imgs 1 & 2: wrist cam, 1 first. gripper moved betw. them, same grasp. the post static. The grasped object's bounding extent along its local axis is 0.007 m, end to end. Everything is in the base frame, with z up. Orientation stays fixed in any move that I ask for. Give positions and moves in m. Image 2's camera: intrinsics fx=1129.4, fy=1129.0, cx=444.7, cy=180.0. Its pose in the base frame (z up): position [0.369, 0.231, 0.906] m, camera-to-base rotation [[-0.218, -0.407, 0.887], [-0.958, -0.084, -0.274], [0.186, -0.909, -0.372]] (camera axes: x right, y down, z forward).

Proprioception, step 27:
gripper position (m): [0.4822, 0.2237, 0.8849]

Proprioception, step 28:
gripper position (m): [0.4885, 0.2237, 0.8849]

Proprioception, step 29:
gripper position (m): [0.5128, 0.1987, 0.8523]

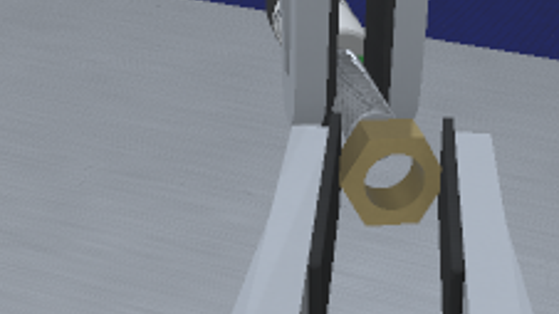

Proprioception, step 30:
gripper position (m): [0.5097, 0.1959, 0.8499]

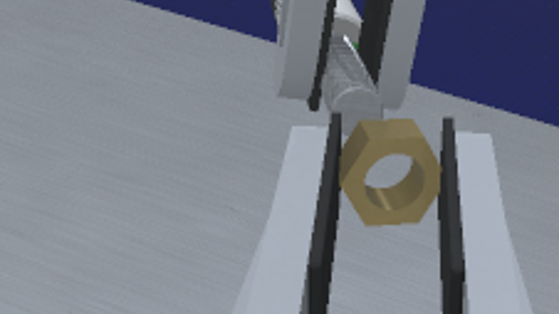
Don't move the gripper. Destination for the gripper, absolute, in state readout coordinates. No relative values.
[0.5097, 0.1959, 0.8499]
